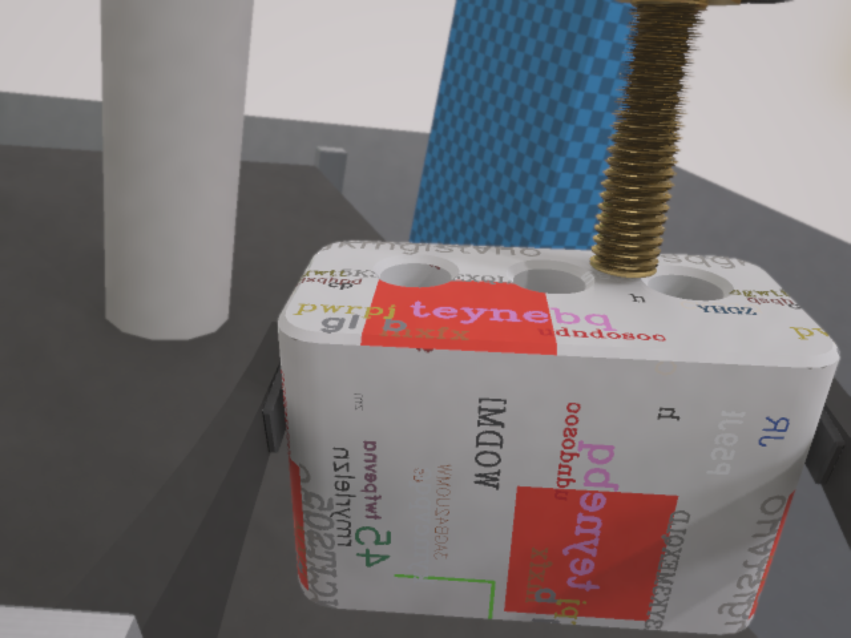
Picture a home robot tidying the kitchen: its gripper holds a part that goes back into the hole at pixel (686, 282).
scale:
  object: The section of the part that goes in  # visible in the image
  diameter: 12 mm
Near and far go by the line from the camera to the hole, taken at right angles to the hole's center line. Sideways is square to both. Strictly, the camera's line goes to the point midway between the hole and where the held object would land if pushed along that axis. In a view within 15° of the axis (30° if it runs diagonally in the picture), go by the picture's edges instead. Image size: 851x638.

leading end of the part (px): (622, 268)
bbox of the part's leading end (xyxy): [589, 259, 656, 278]
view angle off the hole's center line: 68.7°
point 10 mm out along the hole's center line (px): (698, 227)
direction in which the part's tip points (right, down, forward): [-0.06, 0.93, 0.36]
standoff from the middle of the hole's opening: 1.5 mm
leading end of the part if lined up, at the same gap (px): (688, 274)
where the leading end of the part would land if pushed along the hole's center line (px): (621, 276)
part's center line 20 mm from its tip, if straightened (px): (640, 154)
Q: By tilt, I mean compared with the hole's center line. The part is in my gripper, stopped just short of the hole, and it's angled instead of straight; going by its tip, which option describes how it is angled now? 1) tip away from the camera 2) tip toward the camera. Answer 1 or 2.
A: 2
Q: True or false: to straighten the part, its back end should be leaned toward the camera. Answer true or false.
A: true
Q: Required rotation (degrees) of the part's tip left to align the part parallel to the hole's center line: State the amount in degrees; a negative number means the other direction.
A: -0.3
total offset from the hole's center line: 11.1 mm
